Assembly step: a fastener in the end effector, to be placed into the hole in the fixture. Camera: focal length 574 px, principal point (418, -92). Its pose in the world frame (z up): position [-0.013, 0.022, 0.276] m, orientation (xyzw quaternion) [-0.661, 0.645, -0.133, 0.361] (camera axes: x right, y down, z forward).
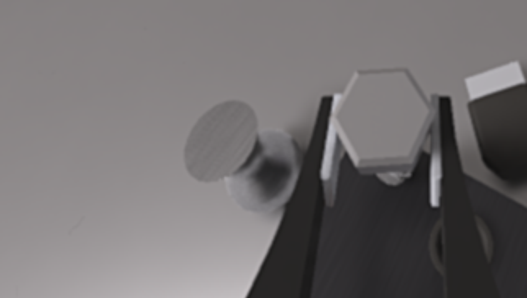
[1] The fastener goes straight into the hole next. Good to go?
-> Not yet. Swing the fastener's back end 2 degrees toward the top of the picture, pivoting on its tip. Shift the fastener 19.1 mm right and 20.9 mm toward the bottom of the picture. Then guide it straight in.

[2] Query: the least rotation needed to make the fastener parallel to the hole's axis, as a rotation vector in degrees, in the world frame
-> [-2, 2, 0]

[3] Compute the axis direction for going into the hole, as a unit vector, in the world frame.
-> [0.10, 0.27, -0.96]

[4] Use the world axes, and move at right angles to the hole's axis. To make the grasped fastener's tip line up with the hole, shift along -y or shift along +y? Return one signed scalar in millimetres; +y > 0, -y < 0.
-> -20.3

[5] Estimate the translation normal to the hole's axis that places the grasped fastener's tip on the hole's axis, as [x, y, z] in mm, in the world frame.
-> [-18.2, -20.3, -7.8]
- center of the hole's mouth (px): (461, 245)
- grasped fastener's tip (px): (394, 162)
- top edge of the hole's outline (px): (460, 219)
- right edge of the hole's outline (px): (484, 245)
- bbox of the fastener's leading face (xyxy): [374, 142, 413, 184]
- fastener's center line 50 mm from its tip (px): (385, 128)
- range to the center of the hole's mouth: 18.4 cm
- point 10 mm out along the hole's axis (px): (462, 242)
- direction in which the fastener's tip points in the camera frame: [0.00, 0.53, 0.85]

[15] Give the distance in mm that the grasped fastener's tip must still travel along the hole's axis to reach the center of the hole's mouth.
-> Unclear from nearly end-on: about 0 to 11 mm. A side view would settle it.
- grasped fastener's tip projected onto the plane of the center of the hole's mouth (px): (394, 163)
